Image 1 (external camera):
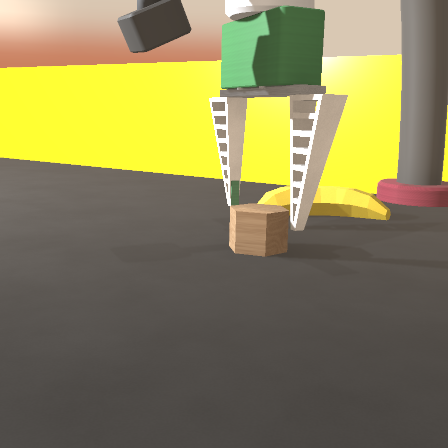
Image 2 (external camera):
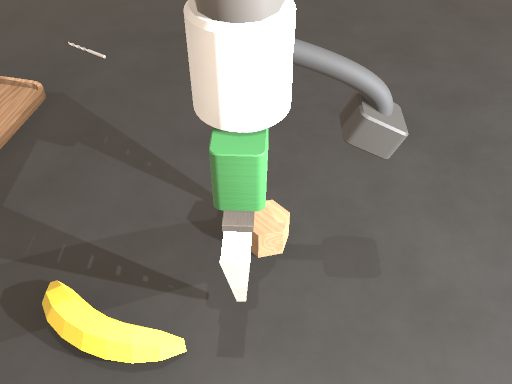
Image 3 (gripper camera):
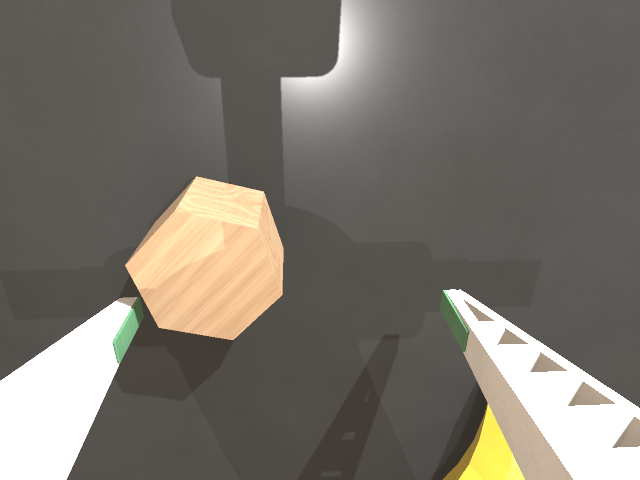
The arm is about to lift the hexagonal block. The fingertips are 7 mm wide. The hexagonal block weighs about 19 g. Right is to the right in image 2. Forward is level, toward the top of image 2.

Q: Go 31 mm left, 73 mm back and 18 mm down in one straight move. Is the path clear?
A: No
